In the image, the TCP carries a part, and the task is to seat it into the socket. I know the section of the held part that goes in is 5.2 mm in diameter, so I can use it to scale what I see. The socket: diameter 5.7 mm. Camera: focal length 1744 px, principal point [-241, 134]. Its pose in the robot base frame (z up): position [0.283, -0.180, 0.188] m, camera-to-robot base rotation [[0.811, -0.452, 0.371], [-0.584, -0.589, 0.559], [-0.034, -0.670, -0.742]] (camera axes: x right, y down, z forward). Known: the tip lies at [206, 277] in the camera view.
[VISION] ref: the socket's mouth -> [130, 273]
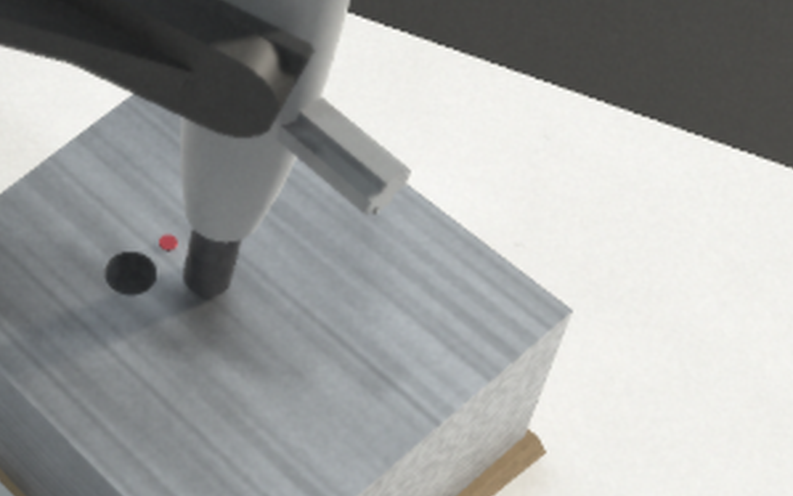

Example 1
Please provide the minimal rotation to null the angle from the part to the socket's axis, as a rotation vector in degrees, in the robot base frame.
[-3, -4, -1]
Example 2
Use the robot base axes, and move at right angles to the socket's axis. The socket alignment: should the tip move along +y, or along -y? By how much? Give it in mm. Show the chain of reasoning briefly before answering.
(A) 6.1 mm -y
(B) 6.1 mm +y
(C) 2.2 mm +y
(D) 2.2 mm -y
Move right ≈ -8.1 mm, along [0.70, -0.71, 0.13]
Move to the far side ≈ 0.5 mm, along [0.69, 0.71, 0.13]
y: -8.1 × -0.71 + 0.5 × 0.71 = 6.1 mm
Final answer: B
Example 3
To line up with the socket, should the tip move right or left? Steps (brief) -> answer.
Tip at [206, 277], socket at [130, 273]
Gap along the axis ≈ 0.5 mm
Pushed straight in, it lands at [206, 279]
Its miss has a component of 75.8 px right
Scale that way ≈ 9.3 px/mm
Offset = 75.8 / 9.3 = 8.2 mm
Final answer: left
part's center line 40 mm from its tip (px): [261, 49]
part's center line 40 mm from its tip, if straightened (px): [217, 52]
